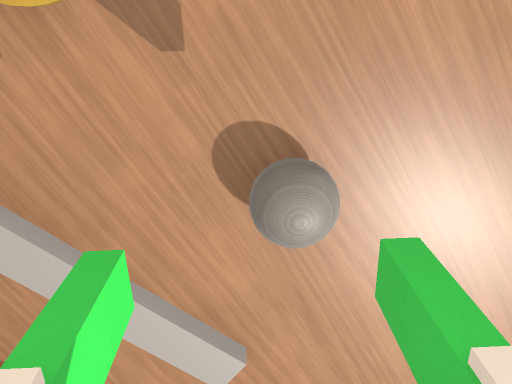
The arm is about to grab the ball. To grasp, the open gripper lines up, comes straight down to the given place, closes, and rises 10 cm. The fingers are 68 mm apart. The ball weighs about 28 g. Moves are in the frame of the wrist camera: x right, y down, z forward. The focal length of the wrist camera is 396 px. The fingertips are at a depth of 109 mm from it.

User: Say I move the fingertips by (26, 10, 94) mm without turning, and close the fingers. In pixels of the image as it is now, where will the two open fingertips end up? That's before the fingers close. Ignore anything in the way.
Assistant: (238, 257) and (371, 251)

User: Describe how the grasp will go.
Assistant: A finger catches its edge, and pushes it aside.

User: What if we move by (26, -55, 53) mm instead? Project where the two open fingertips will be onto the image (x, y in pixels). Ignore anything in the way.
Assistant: (234, 115) and (401, 109)

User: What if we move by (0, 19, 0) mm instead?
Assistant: (129, 346) and (377, 335)

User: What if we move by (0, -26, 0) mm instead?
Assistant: (129, 181) and (377, 171)

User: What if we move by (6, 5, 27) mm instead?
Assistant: (172, 276) and (371, 268)

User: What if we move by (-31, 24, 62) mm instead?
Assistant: (104, 302) and (262, 295)

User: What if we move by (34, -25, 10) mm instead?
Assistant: (253, 186) and (478, 177)
